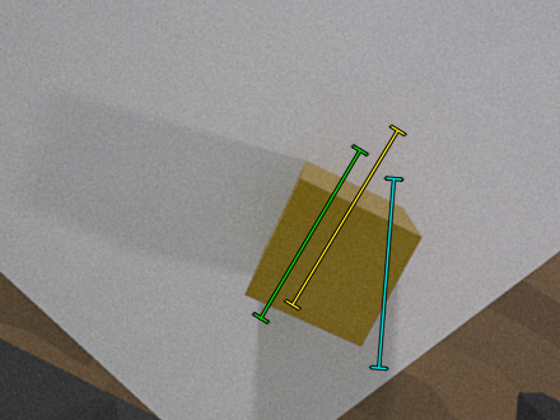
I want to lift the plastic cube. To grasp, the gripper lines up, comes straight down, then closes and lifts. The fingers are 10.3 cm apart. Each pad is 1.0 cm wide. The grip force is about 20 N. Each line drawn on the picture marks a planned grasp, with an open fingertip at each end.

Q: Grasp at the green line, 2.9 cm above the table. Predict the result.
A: It's held firmly, and lifts cleanly.
